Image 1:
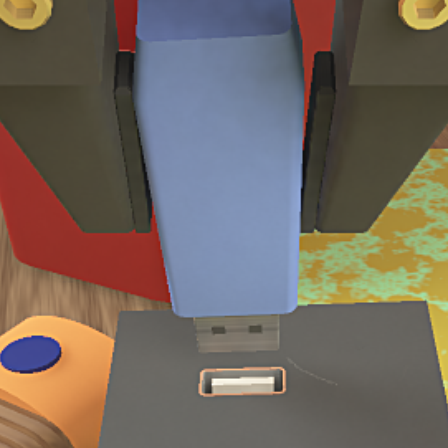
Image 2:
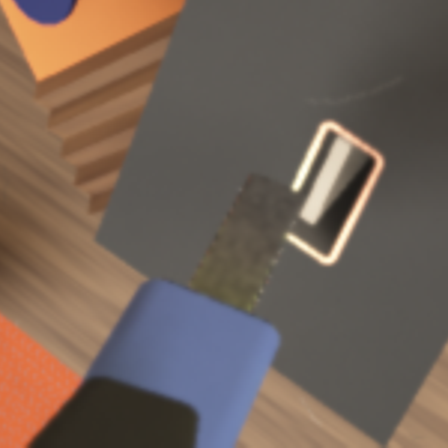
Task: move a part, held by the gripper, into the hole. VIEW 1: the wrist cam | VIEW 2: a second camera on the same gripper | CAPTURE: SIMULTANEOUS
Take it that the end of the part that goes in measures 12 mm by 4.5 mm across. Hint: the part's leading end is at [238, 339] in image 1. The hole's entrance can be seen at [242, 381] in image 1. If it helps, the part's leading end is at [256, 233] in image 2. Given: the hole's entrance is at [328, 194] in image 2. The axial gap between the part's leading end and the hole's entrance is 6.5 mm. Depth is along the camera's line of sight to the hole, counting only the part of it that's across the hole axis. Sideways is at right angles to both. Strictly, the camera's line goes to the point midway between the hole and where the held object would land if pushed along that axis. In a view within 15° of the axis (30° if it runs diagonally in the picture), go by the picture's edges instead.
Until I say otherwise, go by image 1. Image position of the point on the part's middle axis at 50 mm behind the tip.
[215, 31]
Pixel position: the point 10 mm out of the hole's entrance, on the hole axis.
[239, 332]
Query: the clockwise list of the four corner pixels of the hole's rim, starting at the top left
[202, 371], [282, 368], [283, 392], [201, 394]
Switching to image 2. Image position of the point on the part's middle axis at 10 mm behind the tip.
[197, 348]
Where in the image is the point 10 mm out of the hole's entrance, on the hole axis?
[253, 281]
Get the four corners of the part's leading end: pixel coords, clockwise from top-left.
[252, 169], [308, 192], [260, 295], [207, 273]
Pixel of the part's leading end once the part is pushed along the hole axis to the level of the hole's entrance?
[304, 180]
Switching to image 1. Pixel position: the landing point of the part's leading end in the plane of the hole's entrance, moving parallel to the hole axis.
[240, 371]
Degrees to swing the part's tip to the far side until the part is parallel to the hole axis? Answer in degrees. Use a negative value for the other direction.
-13.3
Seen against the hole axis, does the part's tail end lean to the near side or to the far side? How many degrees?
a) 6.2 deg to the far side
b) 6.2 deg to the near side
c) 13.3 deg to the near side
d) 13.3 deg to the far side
c
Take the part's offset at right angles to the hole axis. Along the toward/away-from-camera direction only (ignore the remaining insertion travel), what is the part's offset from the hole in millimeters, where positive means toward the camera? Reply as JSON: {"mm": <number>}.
{"mm": -2.3}
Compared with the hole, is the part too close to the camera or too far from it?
Too far
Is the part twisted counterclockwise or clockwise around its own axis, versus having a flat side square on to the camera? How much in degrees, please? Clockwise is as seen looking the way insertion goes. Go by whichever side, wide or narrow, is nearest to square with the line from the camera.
Clockwise, 3.2 deg
